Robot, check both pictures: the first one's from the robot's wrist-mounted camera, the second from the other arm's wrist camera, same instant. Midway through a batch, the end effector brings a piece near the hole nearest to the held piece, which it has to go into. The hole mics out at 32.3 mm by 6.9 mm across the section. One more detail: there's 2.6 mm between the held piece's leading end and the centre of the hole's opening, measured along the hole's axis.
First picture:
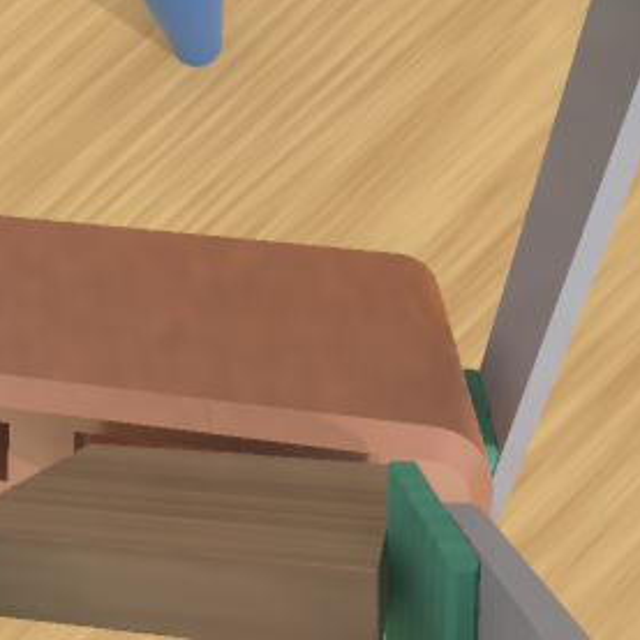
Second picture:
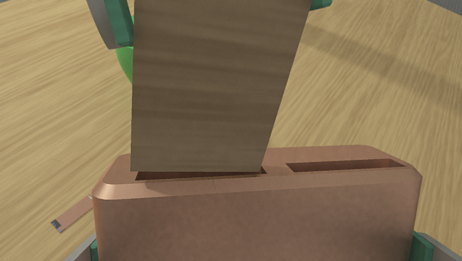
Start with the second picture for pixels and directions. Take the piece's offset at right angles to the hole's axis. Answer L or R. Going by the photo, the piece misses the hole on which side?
L
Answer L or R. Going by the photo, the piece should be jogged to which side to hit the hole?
R
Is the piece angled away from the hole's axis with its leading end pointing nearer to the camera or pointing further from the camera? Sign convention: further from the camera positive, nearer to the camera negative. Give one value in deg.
+19
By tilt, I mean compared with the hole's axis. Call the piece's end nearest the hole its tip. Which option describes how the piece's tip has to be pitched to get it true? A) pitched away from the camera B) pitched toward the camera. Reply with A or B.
B
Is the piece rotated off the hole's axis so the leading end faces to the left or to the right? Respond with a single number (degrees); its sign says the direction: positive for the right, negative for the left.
-9
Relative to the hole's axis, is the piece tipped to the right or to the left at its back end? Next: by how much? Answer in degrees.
9° right
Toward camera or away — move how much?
1.6 mm away from the camera.
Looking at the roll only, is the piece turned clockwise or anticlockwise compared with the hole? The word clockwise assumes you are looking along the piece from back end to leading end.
anticlockwise
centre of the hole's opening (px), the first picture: (227, 482)
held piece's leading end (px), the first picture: (240, 483)
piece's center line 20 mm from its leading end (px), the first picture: (203, 524)
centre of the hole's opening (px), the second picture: (202, 171)
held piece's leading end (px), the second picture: (197, 164)
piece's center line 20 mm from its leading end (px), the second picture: (209, 91)
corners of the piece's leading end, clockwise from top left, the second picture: (131, 156), (252, 158), (259, 172), (130, 172)
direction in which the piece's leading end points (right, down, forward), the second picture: [-0.19, 0.84, 0.50]
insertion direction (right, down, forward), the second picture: [-0.01, 0.97, 0.23]
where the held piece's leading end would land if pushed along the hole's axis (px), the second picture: (197, 174)
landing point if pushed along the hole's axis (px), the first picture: (241, 470)
